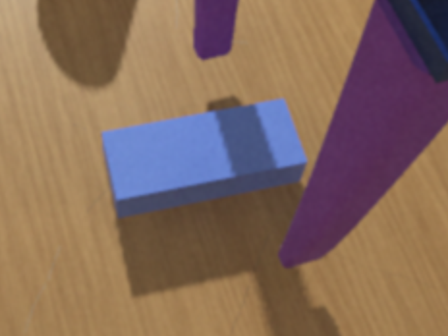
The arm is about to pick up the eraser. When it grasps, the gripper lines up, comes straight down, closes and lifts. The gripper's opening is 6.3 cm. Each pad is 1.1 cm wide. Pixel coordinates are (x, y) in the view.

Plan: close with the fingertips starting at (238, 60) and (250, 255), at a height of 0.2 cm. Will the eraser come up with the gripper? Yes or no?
Yes
